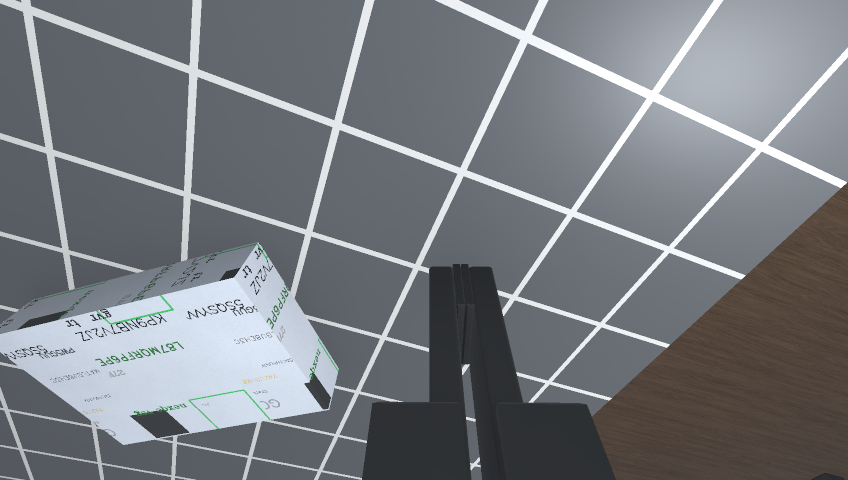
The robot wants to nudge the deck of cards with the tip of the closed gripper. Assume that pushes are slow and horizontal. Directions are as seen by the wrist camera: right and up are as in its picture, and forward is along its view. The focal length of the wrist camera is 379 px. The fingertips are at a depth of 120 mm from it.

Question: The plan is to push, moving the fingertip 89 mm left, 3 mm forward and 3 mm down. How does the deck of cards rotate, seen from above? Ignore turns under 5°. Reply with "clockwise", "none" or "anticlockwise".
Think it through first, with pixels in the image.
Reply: The push goes from (458, 293) to (184, 300).
In the image, it goes mostly left.
The center of mass is at (182, 355).
The push's line passes above the center of mass.
Pushing left, above the center of mass, turns it counterclockwise.
Answer: anticlockwise

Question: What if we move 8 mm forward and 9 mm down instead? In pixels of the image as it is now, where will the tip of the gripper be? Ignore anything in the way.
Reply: (456, 317)
